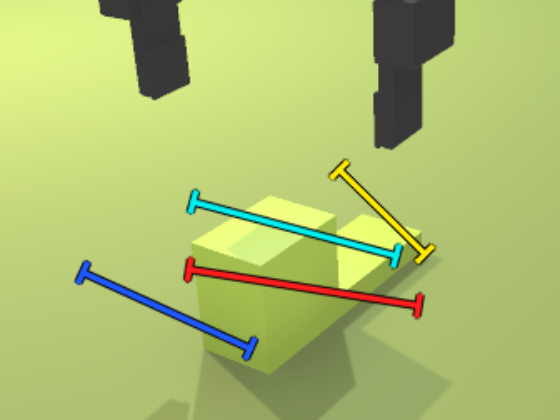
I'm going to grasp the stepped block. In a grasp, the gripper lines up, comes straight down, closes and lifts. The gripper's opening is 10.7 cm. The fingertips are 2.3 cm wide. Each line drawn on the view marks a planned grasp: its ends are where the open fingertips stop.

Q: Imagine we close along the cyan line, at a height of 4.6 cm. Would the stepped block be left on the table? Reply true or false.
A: false
